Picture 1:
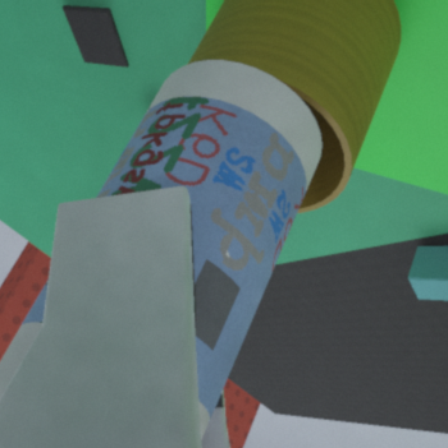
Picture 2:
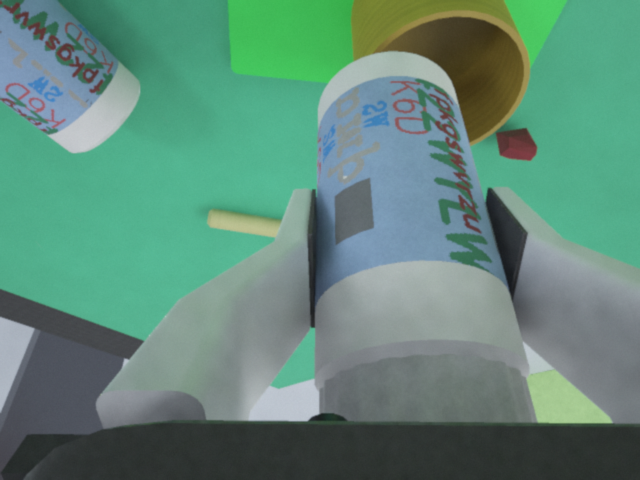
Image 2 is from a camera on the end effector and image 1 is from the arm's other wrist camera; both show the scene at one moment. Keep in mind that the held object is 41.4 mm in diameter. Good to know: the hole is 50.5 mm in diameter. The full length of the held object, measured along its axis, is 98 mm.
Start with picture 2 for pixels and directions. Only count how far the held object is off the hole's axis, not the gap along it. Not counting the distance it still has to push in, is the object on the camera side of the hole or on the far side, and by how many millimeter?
On the camera side, 6.4 mm.

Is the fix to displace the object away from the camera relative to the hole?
Yes

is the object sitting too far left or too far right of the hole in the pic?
too far left

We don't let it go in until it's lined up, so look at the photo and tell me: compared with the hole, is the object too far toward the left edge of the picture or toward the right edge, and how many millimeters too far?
Toward the left edge, 17.3 mm
